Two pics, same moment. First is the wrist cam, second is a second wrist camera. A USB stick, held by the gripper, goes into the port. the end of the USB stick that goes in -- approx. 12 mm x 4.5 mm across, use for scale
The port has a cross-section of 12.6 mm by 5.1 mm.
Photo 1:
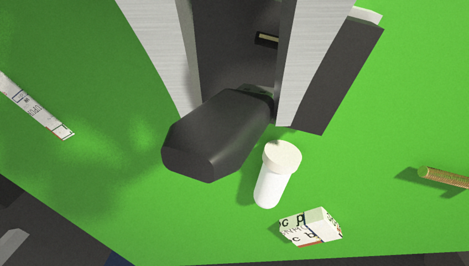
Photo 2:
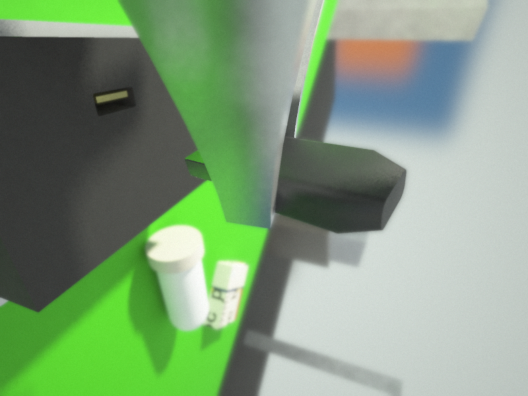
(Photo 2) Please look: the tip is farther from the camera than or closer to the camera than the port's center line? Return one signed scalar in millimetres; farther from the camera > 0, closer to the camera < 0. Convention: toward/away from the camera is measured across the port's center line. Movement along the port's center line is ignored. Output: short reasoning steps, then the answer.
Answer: Photo 2: tip at (205, 154), port at (116, 100)
Photo 1: tip at (259, 91), port at (270, 41)
Let g be the gap along the axis, d the offset away from photo 2's camera, and s the offset downward in photo 2
s ≈ 10.1 mm
In photo 2 it looks 18.4 mm out along the axis: 0.71 g + 0.7 d - 0.06 s = 18.4
In photo 1 it looks -3.5 mm across the axis (right is positive): 0.82 d - 0.57 s = -3.5
Solving: g = 24.1 mm, d = 2.8 mm
=> 2.8

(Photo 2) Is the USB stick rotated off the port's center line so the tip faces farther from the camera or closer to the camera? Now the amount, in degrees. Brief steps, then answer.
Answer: If it were straight, the USB stick would be seen about 60° from end-on
It's seen about 43° from end-on
Its back end leans 60 - 43 = 17° closer to the camera, so its tip points farther from the camera
=> 17° farther

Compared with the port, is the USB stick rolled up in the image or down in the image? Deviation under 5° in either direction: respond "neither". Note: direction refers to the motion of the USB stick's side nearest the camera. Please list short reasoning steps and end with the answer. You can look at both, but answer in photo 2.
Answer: Across its tip, its midline runs from (202, 146) to (208, 162)
Matched to the port, that would run from (204, 145) to (206, 163)
So it's rolled about 12° down in the image
=> down

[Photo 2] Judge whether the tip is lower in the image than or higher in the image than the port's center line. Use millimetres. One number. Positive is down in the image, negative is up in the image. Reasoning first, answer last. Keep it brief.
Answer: Tip at (205, 154), port at (116, 100)
Gap along the axis ≈ 24.1 mm
Pushed straight in, it lands at (123, 142)
Its miss has a component of 41.0 px down in the image
Scale that way ≈ 4.07 px/mm
Offset = 41.0 / 4.07 = 10.1 mm
=> 10.1

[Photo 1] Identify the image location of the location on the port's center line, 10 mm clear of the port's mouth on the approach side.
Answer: (270, 48)

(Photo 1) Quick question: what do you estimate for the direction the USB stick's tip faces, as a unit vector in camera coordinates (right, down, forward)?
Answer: [0.40, -0.46, 0.79]

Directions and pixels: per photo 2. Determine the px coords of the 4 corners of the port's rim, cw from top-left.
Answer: (92, 93), (132, 86), (136, 106), (98, 116)

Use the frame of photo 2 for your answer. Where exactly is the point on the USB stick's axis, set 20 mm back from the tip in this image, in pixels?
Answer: (274, 170)

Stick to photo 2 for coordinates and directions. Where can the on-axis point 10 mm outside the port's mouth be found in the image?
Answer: (150, 103)

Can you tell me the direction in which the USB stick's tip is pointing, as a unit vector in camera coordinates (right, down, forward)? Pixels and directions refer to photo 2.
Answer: [-0.79, -0.24, 0.56]

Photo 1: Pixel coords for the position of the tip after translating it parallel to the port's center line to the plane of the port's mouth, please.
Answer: (261, 65)

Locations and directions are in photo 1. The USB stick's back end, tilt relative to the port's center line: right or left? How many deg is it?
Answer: 16° left
